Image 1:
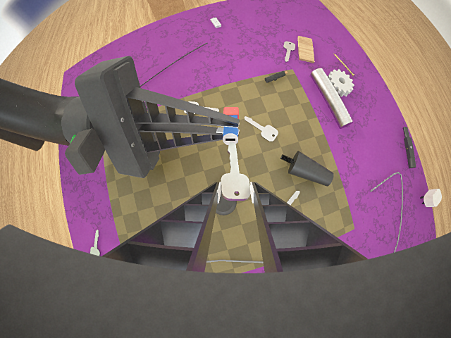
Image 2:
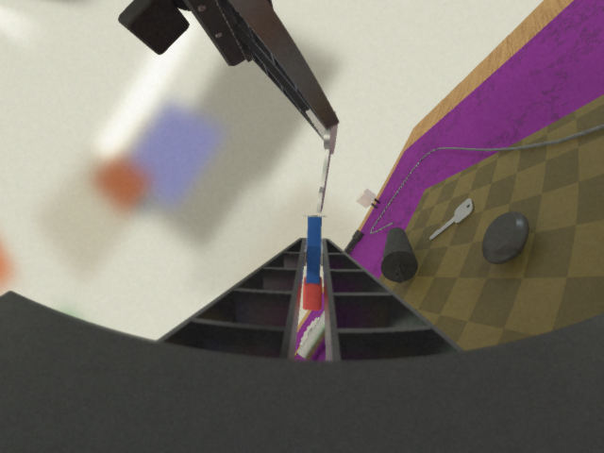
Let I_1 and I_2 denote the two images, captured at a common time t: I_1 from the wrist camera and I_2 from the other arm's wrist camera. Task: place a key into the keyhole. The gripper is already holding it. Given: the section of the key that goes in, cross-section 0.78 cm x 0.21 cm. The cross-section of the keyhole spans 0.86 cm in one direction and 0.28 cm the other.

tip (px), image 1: (230, 142)
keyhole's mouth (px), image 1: (230, 139)
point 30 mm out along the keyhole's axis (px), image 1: (229, 164)
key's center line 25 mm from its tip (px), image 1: (233, 165)
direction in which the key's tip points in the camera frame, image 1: [-0.06, -0.82, 0.57]
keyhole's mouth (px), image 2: (314, 216)
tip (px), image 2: (318, 212)
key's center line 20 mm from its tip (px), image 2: (324, 175)
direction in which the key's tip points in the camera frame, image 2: [-0.16, 0.99, 0.01]
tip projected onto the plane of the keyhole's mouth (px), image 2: (318, 216)
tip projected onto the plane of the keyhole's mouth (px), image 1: (230, 141)

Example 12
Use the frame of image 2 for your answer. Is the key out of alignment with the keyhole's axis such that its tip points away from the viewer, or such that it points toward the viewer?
toward

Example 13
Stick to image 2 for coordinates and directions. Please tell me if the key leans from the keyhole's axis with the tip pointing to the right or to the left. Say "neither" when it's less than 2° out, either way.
left

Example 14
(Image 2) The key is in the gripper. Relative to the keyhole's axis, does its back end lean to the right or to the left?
right

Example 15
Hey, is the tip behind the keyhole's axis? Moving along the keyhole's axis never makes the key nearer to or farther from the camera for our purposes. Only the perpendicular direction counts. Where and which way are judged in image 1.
yes

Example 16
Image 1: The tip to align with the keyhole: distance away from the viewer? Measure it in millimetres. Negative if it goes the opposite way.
-2.0
